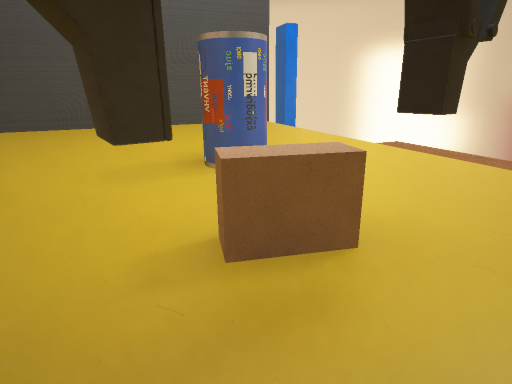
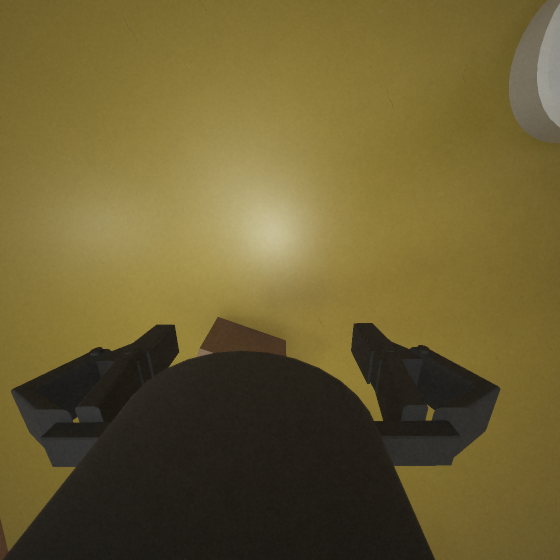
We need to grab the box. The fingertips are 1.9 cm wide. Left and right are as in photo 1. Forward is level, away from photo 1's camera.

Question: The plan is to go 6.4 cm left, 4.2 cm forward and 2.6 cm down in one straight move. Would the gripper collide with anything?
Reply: Yes
